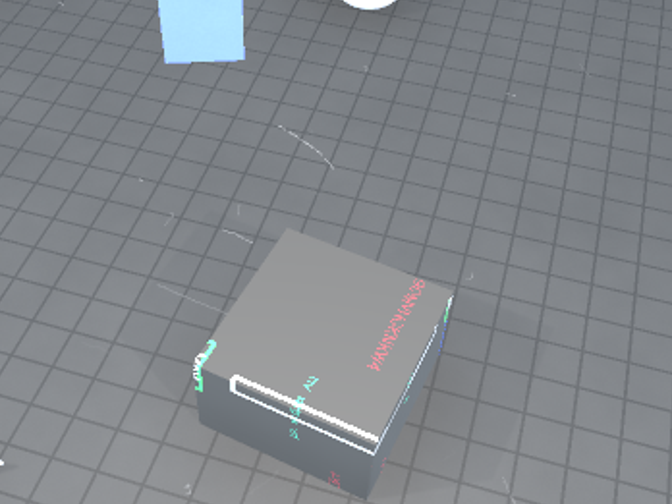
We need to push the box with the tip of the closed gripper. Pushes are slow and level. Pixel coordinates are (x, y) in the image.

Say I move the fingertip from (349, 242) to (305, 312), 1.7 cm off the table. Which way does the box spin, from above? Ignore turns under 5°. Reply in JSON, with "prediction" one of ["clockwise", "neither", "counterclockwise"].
{"prediction": "counterclockwise"}
